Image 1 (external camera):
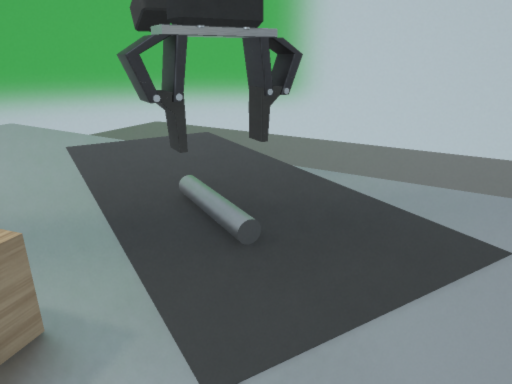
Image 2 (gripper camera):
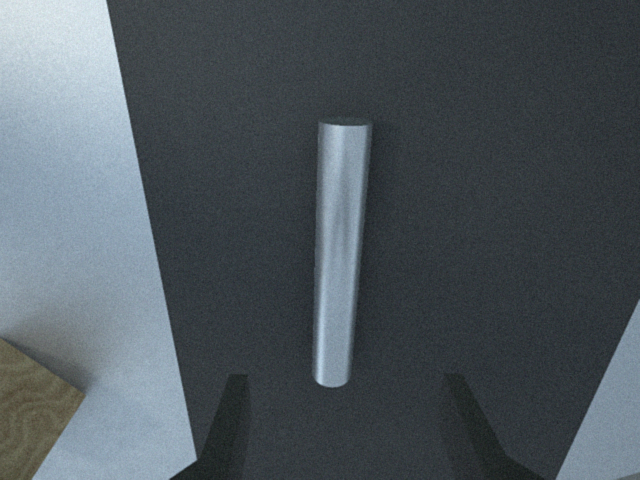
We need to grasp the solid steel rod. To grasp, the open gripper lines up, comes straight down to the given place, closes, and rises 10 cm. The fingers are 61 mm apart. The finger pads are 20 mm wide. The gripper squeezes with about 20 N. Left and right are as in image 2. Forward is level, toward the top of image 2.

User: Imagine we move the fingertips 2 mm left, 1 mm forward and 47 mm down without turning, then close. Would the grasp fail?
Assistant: Yes.

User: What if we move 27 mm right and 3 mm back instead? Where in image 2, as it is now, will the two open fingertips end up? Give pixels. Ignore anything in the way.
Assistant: [332, 404] and [518, 403]

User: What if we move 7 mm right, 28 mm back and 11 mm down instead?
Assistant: [279, 426] and [440, 425]

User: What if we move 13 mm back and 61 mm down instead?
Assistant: [271, 312] and [398, 312]
